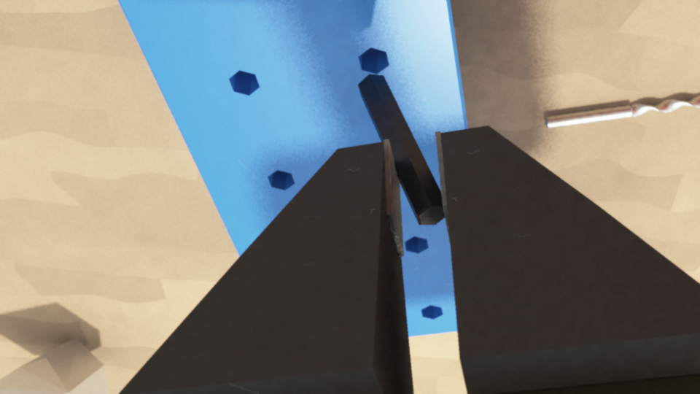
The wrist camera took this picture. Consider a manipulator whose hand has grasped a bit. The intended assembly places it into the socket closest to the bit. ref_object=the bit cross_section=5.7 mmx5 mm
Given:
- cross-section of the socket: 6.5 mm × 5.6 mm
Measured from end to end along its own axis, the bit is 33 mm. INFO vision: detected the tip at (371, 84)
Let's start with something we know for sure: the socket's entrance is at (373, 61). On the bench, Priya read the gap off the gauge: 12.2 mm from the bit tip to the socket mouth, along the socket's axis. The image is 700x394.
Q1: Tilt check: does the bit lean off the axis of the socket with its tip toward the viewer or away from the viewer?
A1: Toward

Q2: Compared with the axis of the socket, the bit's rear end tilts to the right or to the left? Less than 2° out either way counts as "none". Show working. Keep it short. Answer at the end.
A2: Tip at (371, 84)
30 mm back along its center line: (426, 201)
If it were straight, that would be at (372, 199)
The difference has a component of 54.6 px to the right
At about 6.38 px/mm, that's 54.6 / 6.38 = 8.6 mm
Its rear end leans asin(8.6 / 30) = 17° that way, so its tip points to the left
So: Right

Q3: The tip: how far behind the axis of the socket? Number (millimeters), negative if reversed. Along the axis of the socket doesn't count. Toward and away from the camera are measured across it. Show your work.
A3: Tip at (371, 84), socket at (373, 61)
Gap along the axis ≈ 12.2 mm
Pushed straight in, it lands at (371, 46)
Its miss has a component of 14.2 px toward the viewer
Scale that way ≈ 4.3 px/mm
Offset = 14.2 / 4.3 = 3.3 mm
So: -3.3
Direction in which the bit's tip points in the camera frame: [-0.27, -0.71, 0.65]
